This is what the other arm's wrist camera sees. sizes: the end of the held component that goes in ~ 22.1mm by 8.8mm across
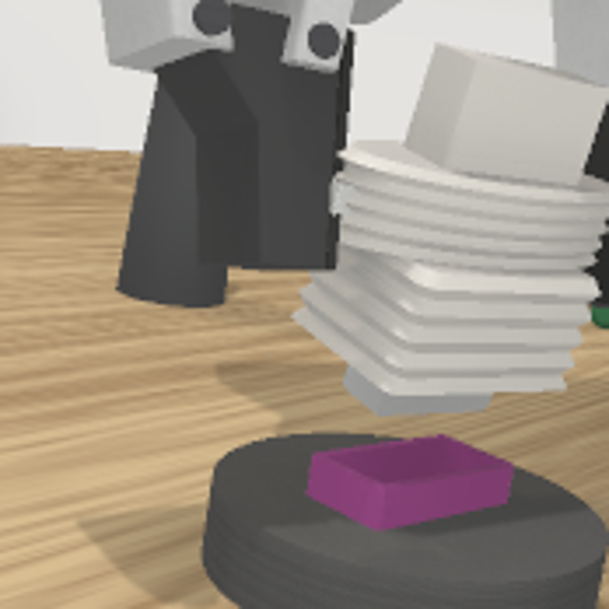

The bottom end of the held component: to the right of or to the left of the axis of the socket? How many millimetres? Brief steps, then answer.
Bottom at (415, 400), socket at (416, 459)
Gap along the axis ≈ 7.2 mm
Pushed straight in, it lands at (407, 446)
Its miss has a component of 10.6 px to the left
Scale that way ≈ 6.79 px/mm
Offset = 10.6 / 6.79 = 1.6 mm
Answer: 1.6 mm left
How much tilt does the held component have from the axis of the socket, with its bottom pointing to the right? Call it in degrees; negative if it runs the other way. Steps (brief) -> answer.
Bottom at (415, 400)
50 mm back along its center line: (522, 79)
If it were straight, that would be at (470, 64)
The difference has a component of 53.1 px to the right
At about 7.11 px/mm, that's 53.1 / 7.11 = 7.5 mm
Its top leans asin(7.5 / 50) = 9° that way, so its bottom points to the left
Answer: -9
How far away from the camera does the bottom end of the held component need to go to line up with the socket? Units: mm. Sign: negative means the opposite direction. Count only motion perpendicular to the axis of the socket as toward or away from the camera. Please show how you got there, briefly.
Bottom at (415, 400), socket at (416, 459)
Gap along the axis ≈ 7.2 mm
Pushed straight in, it lands at (407, 446)
Its miss has a component of 11.5 px further from the camera
Scale that way ≈ 2.01 px/mm
Offset = 11.5 / 2.01 = 5.7 mm
Answer: -5.7
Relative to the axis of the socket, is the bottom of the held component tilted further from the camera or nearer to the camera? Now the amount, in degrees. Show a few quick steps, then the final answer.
If it were straight, the held component would be seen about 75° from end-on
It's seen about 69° from end-on
Its top leans 75 - 69 = 6° nearer to the camera, so its bottom points further from the camera
Answer: 6° further
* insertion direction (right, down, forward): [-0.16, 0.98, 0.14]
